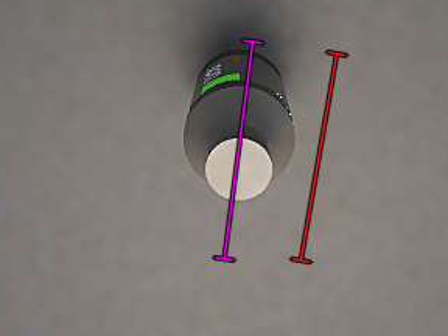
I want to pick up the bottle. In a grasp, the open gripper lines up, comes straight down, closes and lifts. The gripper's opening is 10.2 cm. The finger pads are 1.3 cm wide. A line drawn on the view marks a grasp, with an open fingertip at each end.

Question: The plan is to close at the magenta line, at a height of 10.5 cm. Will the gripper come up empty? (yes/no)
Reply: no
